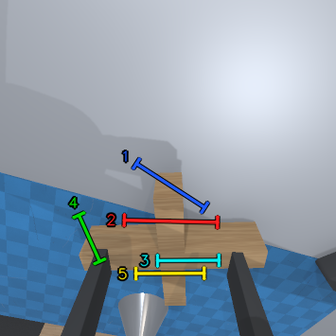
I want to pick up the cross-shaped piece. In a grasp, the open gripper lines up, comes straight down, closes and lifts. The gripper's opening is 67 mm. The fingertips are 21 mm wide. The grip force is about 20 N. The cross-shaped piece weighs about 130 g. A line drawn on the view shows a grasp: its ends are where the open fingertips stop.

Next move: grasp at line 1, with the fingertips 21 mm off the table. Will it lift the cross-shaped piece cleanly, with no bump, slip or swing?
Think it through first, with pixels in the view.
Open fingertips: (136, 163) and (204, 207)
Way in: clear.
The fingers overlap it by 14 mm from their tips.
They meet a corner or a slope.
That's too steep for friction to hold.
Answer: No
